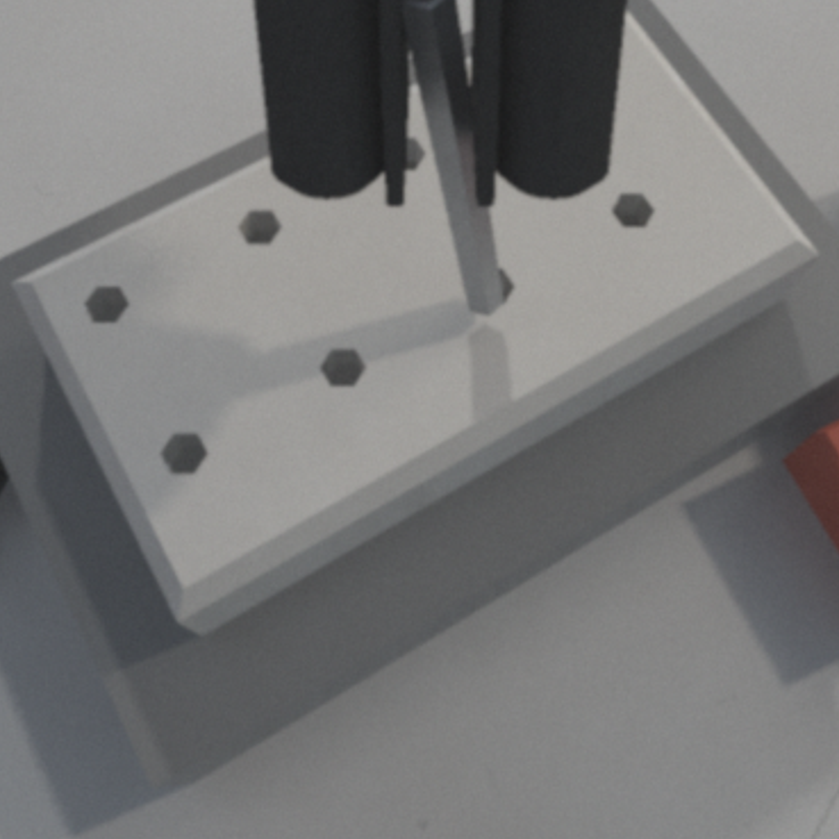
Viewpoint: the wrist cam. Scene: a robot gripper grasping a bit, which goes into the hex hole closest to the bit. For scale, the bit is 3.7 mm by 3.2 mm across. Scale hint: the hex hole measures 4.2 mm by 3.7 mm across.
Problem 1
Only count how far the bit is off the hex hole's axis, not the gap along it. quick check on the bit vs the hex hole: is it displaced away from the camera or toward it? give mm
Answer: toward the camera, 2 mm
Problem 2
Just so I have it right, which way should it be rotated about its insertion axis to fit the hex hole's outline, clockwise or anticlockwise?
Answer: Anticlockwise
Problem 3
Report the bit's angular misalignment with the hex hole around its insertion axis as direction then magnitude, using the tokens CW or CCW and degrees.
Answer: CW 18
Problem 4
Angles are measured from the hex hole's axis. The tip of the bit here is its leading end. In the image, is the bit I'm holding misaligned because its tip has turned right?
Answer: Yes
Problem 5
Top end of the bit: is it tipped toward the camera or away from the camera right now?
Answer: away
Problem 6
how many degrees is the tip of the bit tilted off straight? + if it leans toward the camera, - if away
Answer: +2°
